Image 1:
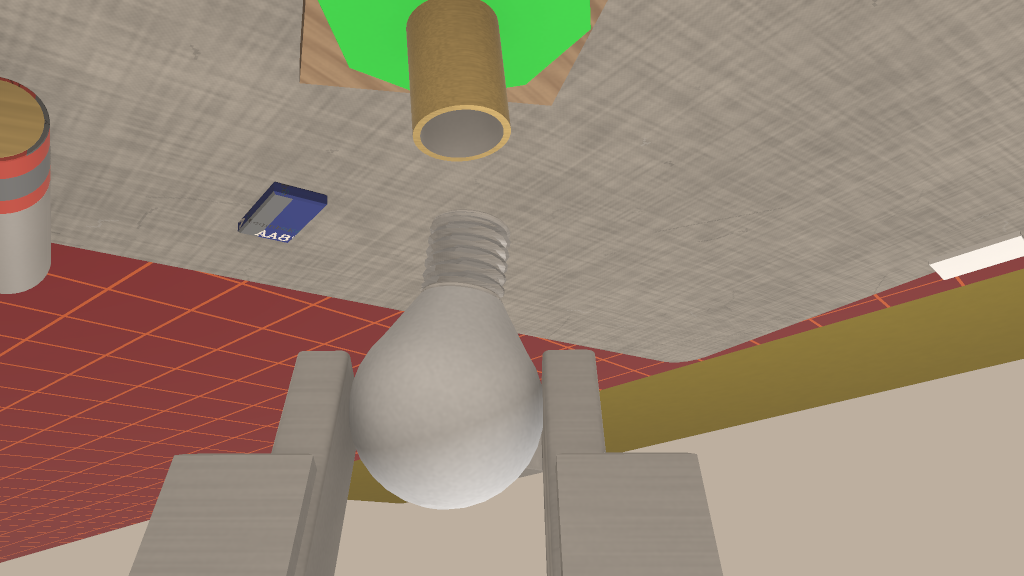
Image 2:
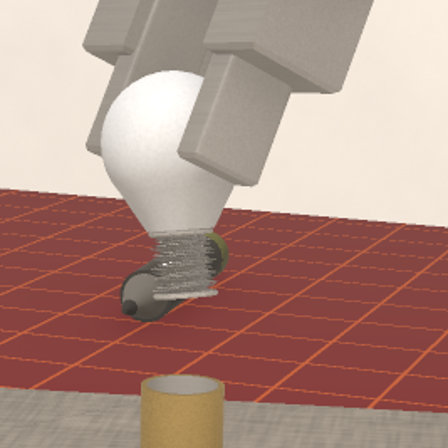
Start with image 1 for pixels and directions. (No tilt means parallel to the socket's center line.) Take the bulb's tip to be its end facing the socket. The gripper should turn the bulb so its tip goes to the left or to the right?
So the tip goes to the left.
